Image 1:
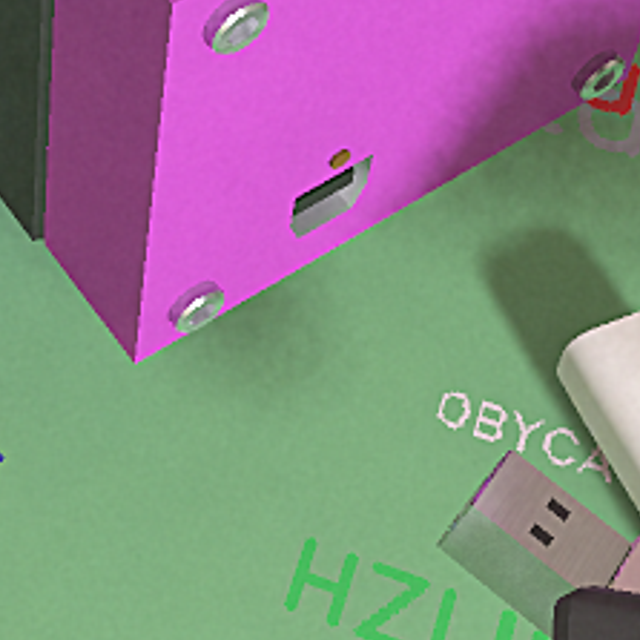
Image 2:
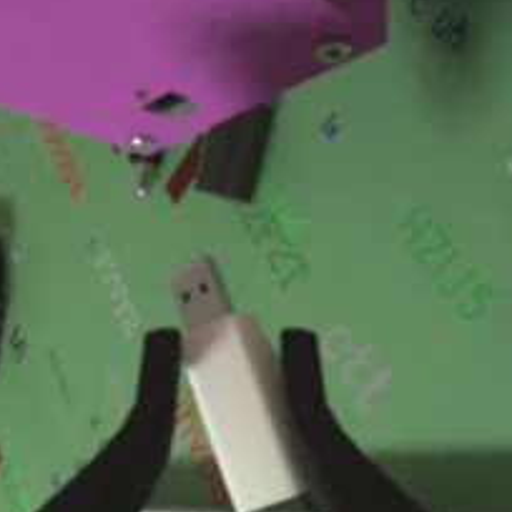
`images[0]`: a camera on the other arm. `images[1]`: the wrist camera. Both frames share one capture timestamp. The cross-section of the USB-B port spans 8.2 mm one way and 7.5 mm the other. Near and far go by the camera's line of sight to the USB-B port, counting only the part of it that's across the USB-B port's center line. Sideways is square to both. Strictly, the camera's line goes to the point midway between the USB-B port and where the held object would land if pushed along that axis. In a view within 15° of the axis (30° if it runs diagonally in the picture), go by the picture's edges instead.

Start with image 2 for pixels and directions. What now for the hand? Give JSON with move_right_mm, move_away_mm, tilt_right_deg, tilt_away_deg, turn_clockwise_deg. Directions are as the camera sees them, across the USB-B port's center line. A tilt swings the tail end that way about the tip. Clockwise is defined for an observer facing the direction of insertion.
{"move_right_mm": -3.8, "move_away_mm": -8.4, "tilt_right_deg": -19, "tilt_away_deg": 8, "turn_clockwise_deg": -21}
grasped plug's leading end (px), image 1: (469, 500)
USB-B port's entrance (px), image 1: (329, 200)
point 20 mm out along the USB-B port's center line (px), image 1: (483, 380)
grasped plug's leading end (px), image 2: (194, 266)
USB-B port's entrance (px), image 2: (172, 107)
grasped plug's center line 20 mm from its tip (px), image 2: (232, 370)
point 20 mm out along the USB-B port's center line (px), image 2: (171, 223)
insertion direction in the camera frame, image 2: [0.00, -1.00, 0.08]
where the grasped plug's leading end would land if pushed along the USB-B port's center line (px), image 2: (194, 129)
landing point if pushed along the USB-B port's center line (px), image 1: (282, 272)

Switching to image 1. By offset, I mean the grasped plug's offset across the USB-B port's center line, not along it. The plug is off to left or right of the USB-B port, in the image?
Left

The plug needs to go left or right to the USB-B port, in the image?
Right
